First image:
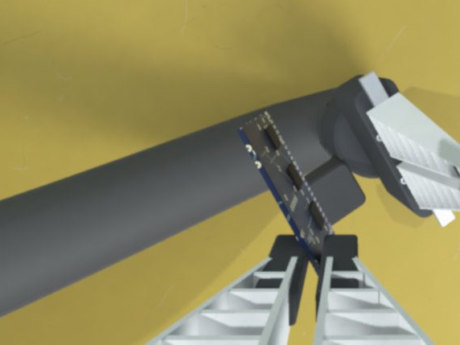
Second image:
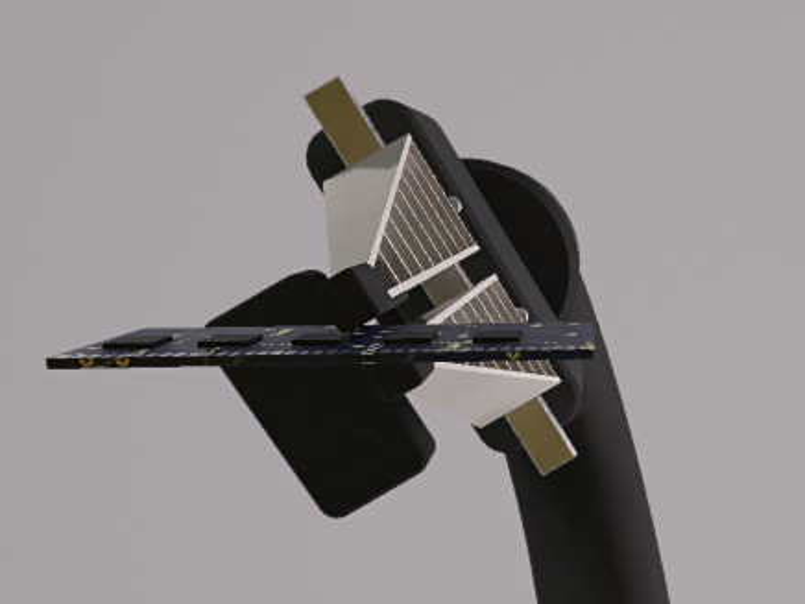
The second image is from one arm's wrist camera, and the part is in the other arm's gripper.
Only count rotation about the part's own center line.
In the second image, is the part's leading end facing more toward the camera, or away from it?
Toward
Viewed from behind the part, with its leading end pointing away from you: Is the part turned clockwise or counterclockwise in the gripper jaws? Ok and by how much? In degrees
Counterclockwise, 29 deg
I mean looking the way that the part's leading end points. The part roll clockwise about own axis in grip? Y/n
No
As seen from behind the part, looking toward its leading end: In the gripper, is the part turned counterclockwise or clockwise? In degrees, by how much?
Counterclockwise, 29 deg
